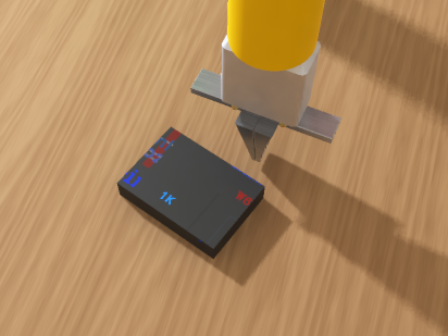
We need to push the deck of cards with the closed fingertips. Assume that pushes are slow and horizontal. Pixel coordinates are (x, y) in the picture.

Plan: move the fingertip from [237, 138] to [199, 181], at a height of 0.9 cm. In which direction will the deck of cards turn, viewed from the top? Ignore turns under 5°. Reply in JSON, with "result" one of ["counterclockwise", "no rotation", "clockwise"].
{"result": "no rotation"}
